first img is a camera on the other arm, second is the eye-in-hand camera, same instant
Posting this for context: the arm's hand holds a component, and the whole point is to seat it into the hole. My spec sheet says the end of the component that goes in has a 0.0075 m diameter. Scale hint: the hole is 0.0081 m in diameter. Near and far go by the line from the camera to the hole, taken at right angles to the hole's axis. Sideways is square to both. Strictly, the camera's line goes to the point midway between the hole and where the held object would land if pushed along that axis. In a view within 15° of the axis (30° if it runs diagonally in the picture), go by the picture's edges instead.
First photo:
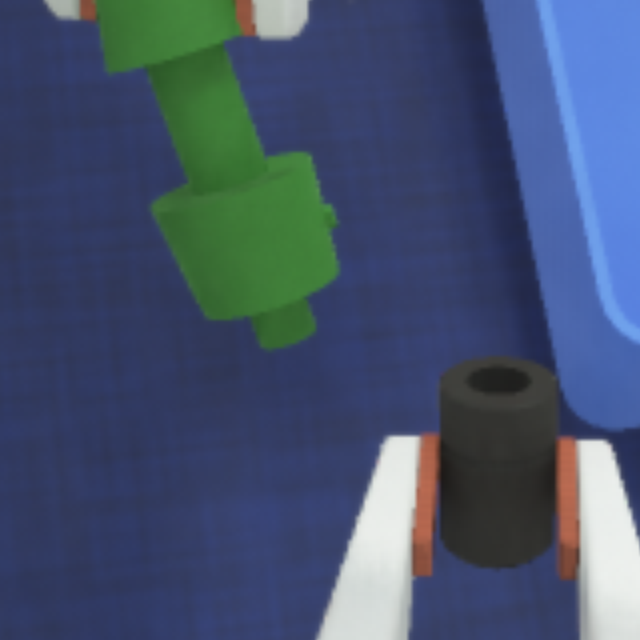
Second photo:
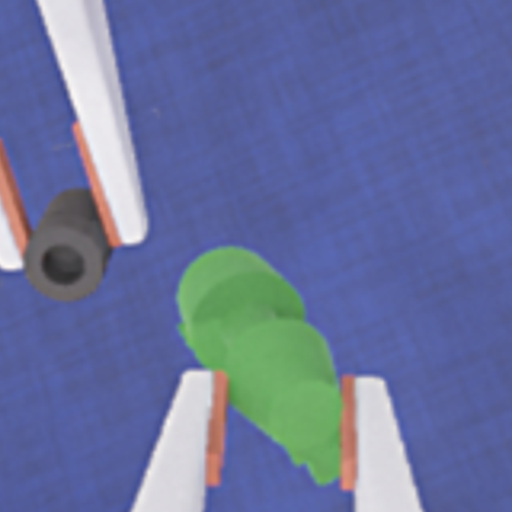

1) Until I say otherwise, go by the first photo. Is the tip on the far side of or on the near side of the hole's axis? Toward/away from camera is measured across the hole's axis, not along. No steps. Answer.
Far side

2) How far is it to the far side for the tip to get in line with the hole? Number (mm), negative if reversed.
-10.7

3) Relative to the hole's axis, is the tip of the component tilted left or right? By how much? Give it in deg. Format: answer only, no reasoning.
17 degrees right

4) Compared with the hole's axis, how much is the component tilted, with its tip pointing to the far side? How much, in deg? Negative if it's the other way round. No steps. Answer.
-7

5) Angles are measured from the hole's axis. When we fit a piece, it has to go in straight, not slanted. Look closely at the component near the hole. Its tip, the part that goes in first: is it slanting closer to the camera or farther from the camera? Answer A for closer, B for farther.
A

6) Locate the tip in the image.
(288, 337)

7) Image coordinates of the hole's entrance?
(498, 380)

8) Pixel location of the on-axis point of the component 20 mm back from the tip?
(234, 189)

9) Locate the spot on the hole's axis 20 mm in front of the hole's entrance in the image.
(500, 228)

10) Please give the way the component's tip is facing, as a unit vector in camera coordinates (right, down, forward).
[0.27, 0.89, 0.37]

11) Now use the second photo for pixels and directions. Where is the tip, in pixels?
(217, 279)

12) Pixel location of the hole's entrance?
(63, 265)

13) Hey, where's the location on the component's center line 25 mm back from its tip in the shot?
(255, 336)

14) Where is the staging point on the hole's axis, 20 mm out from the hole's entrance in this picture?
(42, 308)

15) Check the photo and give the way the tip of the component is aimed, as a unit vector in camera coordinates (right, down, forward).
[-0.38, -0.45, 0.81]

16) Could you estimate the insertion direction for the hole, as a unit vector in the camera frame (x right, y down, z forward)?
[-0.07, -0.45, 0.89]

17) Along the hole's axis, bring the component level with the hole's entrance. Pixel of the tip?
(218, 276)

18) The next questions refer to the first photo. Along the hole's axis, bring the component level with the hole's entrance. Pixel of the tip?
(289, 348)
